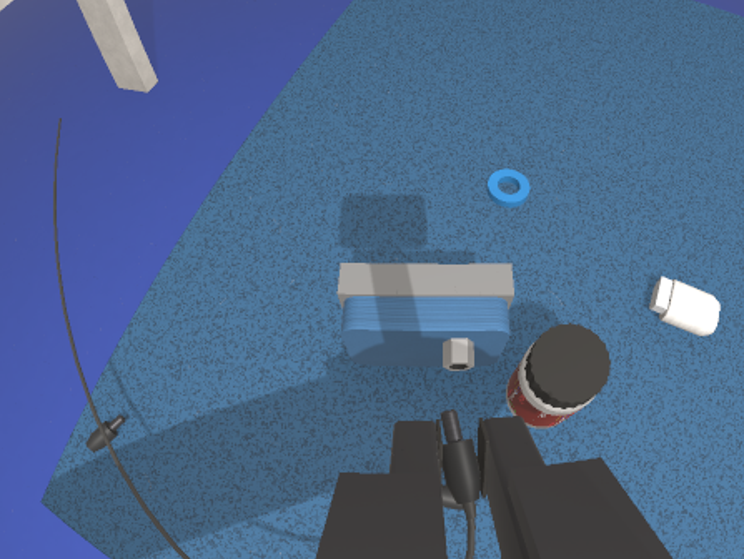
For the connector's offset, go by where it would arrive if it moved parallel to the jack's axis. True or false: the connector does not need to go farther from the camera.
False

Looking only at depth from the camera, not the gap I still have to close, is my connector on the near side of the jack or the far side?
It's on the near side.

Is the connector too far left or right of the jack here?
left

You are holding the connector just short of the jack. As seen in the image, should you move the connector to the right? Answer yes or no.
Yes

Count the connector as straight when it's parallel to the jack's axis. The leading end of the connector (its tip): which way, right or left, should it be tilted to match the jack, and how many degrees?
Right, 12°

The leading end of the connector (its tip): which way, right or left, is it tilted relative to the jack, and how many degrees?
Left, 12°

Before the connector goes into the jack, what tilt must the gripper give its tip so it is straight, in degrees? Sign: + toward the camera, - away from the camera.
-10°

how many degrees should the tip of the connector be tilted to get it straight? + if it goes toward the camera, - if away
-10°

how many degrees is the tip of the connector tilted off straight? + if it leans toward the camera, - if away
+10°
